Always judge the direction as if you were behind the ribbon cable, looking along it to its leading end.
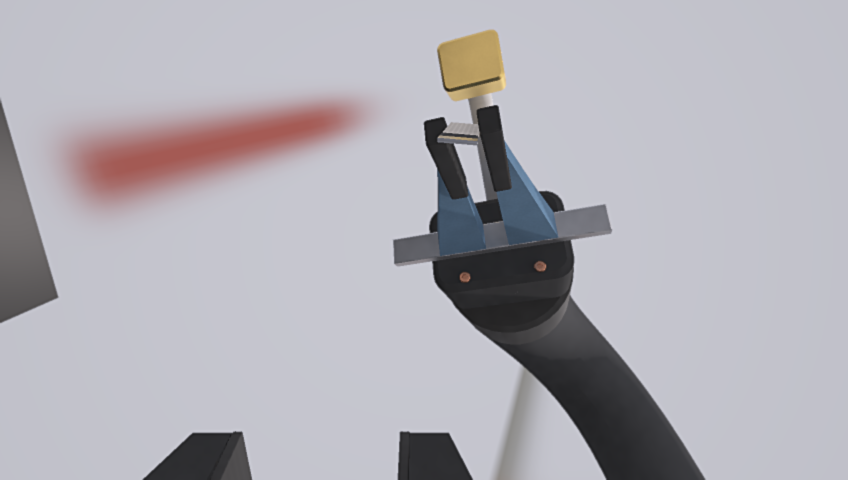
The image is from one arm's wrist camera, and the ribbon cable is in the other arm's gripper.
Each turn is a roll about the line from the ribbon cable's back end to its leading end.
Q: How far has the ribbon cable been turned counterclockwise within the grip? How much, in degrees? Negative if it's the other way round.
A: 17
